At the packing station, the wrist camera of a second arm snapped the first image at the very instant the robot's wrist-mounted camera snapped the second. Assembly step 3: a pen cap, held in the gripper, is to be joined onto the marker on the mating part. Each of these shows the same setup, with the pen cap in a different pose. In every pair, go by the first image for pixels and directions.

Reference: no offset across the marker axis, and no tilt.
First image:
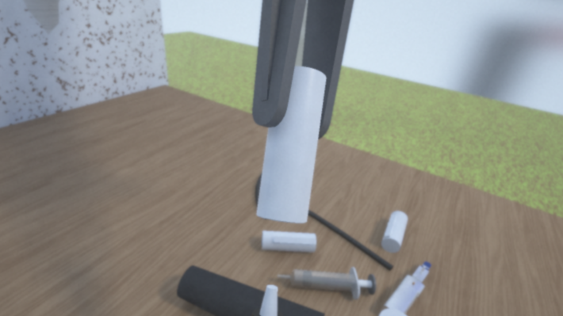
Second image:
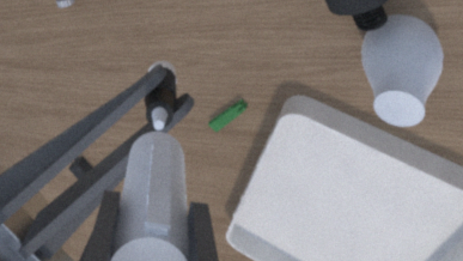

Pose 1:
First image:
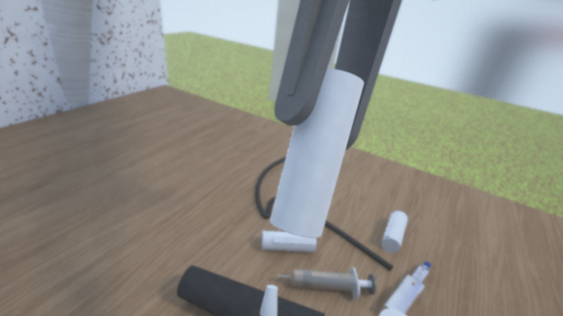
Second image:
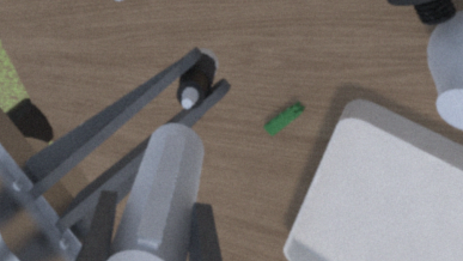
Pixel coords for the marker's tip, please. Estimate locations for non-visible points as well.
(272, 286)

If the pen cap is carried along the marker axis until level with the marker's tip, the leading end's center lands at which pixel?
(286, 293)
